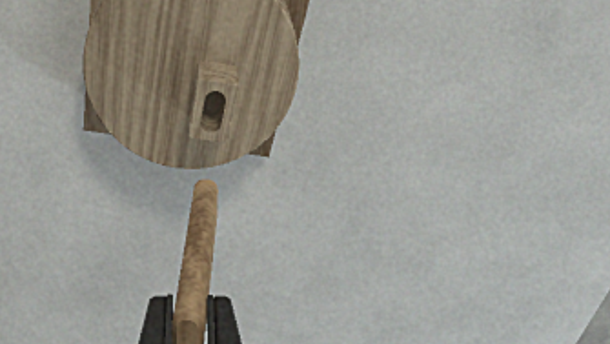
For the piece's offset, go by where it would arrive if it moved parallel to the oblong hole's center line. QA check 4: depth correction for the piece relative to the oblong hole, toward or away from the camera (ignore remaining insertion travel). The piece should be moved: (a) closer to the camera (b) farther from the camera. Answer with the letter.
b

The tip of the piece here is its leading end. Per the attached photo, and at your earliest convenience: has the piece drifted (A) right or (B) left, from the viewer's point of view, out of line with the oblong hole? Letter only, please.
B

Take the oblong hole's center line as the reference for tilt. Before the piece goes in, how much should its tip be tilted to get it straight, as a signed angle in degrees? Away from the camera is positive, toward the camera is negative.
-2°

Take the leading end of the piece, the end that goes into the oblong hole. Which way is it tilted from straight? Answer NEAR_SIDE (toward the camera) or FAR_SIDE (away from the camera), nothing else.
FAR_SIDE

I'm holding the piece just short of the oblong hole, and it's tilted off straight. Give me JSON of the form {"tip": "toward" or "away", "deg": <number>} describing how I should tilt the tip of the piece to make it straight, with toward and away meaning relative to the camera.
{"tip": "toward", "deg": 2}

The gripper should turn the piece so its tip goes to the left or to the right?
So the tip goes to the left.

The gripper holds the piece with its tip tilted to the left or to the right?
The tip is tilted to the right.

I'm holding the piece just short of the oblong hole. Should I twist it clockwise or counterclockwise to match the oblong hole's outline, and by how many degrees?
Clockwise, 9 degrees.

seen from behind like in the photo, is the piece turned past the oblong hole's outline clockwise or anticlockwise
anticlockwise

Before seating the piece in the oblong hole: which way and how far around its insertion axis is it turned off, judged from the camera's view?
counterclockwise 9°
